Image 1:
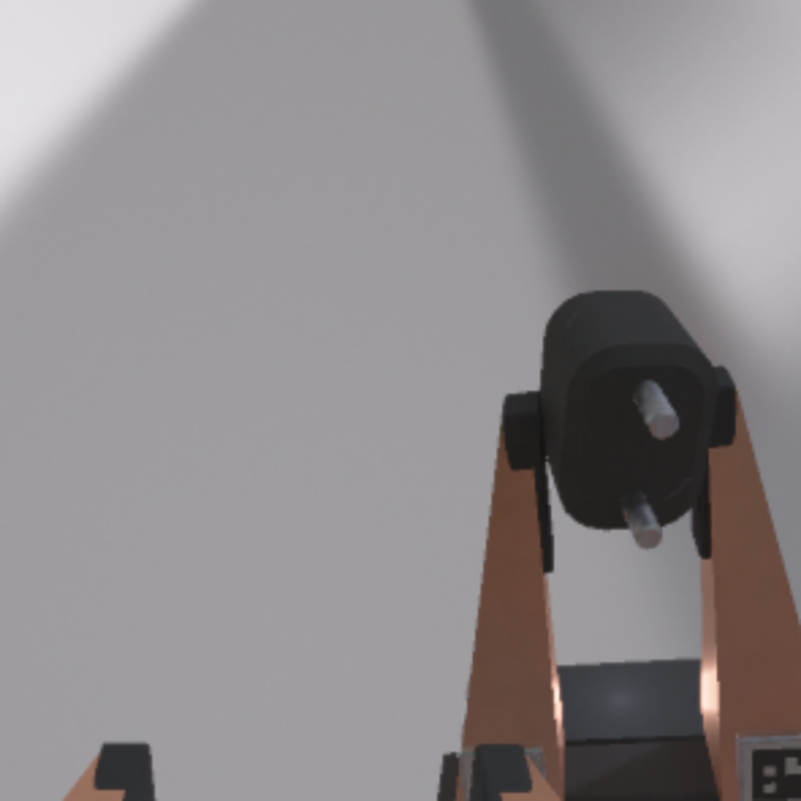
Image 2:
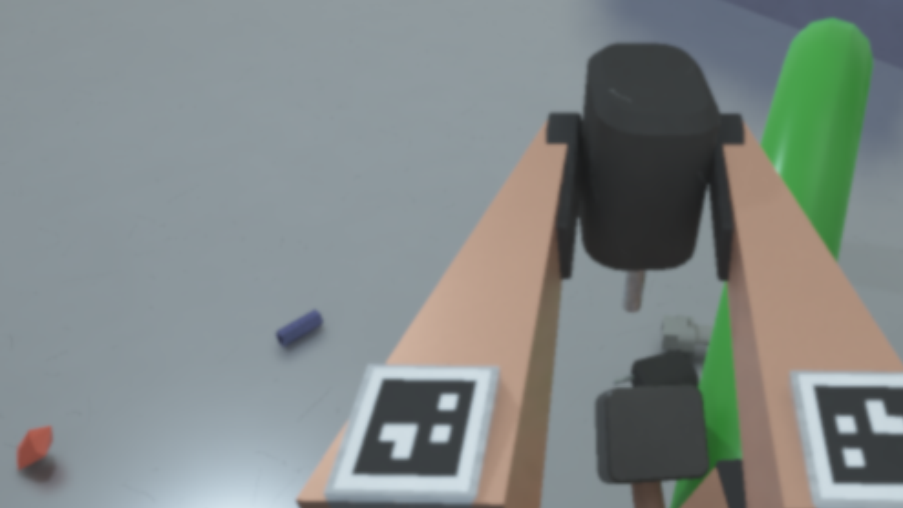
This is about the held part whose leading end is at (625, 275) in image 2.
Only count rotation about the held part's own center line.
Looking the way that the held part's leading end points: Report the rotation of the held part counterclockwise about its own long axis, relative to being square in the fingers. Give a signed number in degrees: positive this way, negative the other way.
9
